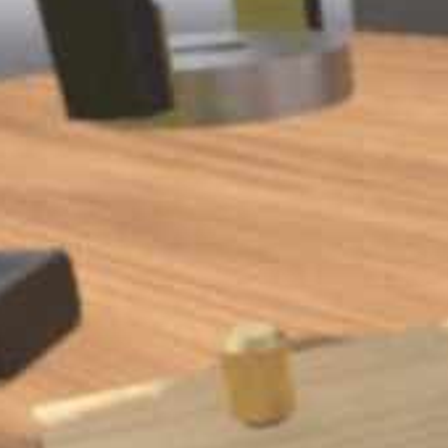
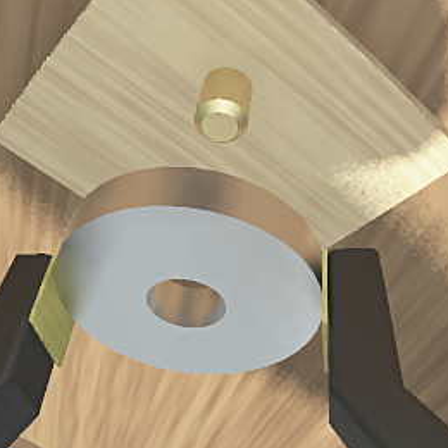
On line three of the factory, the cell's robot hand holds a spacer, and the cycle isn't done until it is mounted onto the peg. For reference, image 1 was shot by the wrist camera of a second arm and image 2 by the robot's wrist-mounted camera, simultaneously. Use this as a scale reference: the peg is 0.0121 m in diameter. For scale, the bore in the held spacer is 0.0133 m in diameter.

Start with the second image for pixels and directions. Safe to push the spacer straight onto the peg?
Yes. It's lined up and straight, so slide it straight on.
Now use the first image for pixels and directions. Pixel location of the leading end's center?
[217, 102]
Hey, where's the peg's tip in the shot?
[252, 330]
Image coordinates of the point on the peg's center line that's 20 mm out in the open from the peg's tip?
[237, 221]
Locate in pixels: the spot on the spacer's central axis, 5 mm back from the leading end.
[213, 71]
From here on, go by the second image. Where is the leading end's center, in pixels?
[193, 264]
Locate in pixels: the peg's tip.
[219, 127]
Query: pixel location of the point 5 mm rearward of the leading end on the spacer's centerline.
[188, 287]
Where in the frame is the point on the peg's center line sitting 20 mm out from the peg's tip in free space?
[207, 188]
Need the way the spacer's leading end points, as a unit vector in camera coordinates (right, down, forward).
[0.04, -0.71, 0.70]
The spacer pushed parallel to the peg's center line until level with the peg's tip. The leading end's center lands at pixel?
[219, 125]
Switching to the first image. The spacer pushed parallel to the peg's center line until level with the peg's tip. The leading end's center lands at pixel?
[250, 330]
